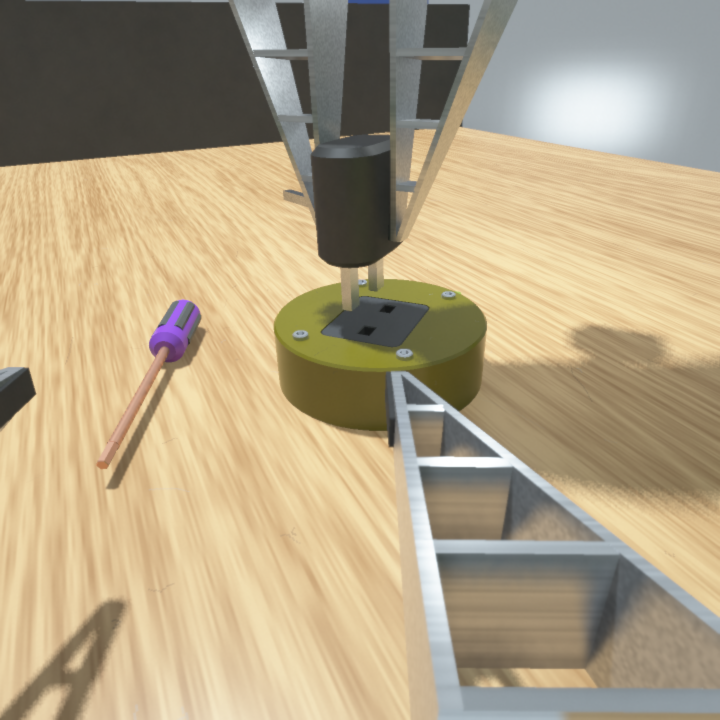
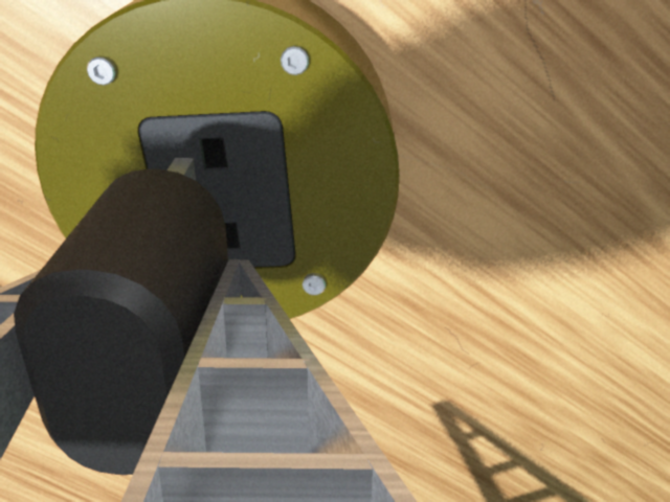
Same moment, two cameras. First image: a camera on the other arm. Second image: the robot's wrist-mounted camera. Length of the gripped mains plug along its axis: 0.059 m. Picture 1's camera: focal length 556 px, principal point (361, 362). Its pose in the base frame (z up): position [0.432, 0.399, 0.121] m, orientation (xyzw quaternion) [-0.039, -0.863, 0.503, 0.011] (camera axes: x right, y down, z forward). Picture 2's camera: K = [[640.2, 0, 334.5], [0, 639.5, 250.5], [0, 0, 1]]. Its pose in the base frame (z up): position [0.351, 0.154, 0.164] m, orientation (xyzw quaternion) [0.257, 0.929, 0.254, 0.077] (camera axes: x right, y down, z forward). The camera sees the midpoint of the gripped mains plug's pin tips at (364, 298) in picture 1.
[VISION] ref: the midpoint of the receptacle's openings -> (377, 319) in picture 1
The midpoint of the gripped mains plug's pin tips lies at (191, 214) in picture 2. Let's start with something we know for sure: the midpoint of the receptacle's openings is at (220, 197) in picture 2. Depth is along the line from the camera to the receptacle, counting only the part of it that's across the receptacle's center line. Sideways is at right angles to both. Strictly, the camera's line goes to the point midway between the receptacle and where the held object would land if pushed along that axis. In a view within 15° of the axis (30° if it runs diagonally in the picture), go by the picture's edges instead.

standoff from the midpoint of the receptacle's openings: 8.3 mm
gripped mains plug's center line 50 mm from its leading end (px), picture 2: (121, 355)
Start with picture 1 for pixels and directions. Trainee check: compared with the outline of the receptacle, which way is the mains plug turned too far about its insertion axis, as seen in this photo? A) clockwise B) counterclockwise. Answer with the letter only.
A
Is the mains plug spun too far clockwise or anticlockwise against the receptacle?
clockwise
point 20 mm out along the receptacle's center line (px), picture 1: (376, 272)
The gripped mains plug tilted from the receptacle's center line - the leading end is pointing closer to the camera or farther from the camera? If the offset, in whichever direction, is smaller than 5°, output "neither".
neither
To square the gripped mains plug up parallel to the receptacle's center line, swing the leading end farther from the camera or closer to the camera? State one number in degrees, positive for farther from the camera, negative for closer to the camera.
0.8
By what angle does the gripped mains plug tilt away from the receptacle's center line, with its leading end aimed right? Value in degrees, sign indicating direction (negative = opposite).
0.9
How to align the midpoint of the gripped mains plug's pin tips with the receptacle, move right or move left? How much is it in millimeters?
right, 5.1 mm
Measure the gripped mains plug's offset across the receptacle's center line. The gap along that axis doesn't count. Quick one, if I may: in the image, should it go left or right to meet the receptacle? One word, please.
right
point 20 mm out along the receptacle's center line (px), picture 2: (205, 238)
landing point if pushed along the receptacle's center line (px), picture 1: (364, 317)
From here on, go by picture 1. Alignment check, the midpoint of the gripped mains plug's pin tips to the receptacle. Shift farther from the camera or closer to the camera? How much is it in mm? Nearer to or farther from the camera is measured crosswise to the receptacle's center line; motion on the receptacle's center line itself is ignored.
closer, 1.9 mm
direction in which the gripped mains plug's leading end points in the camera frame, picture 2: [0.03, -0.51, 0.86]
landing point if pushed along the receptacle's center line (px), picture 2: (198, 198)
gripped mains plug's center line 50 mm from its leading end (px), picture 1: (359, 167)
